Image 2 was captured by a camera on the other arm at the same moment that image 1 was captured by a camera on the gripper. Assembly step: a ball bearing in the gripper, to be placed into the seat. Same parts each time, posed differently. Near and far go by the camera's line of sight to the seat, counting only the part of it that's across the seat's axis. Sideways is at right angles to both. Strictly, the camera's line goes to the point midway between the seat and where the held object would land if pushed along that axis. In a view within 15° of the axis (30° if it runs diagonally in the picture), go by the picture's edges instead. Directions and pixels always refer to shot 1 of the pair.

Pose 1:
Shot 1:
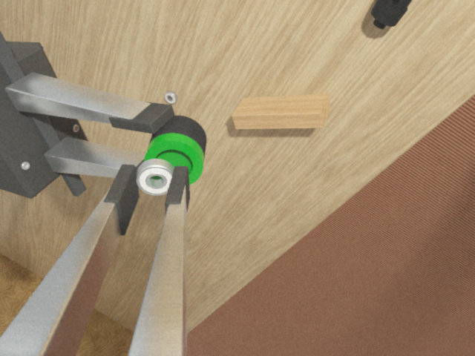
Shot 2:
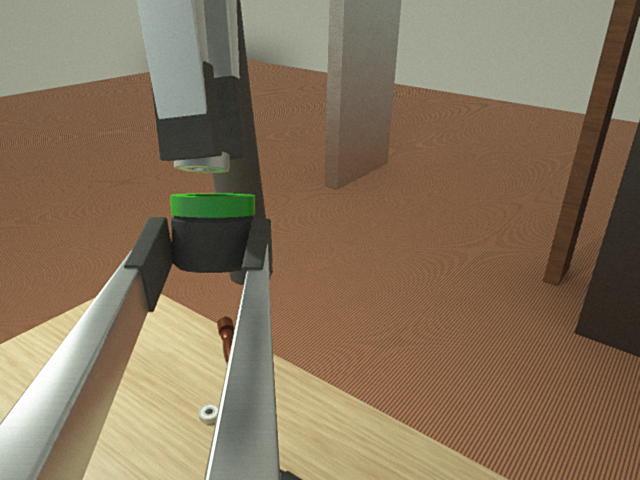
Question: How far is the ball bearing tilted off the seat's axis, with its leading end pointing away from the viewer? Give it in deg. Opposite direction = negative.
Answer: +3
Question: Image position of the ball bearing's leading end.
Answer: [156, 174]
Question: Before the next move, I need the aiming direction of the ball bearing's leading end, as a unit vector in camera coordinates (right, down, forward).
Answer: [-0.12, -0.63, 0.77]

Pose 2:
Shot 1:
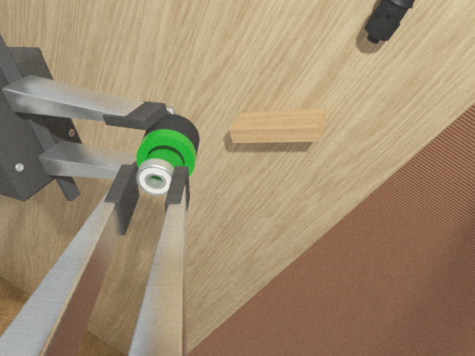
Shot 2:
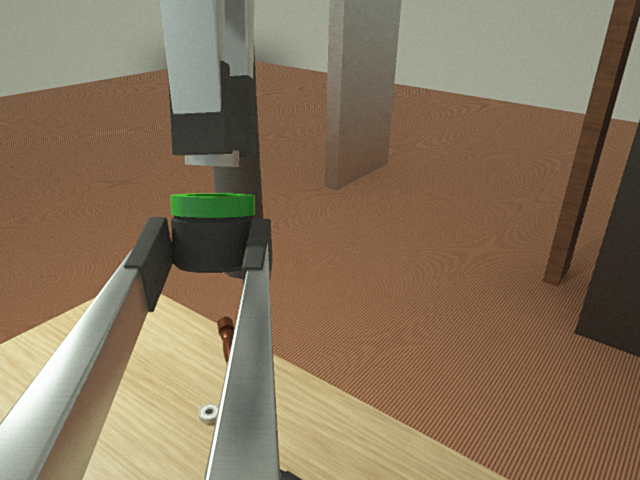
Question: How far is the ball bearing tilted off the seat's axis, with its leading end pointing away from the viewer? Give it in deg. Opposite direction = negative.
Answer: -2
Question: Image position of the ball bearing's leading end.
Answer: [157, 174]
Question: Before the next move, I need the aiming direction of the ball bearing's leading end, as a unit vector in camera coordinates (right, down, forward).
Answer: [0.03, -0.62, 0.79]
